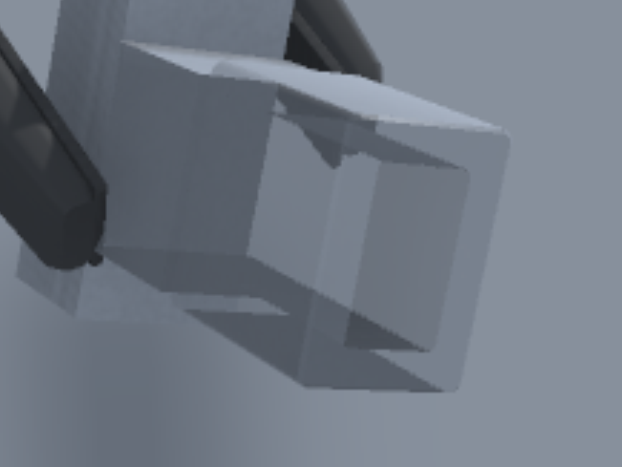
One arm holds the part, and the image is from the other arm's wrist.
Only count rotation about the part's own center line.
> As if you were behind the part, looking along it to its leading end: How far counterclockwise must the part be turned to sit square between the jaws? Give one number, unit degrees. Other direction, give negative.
-25
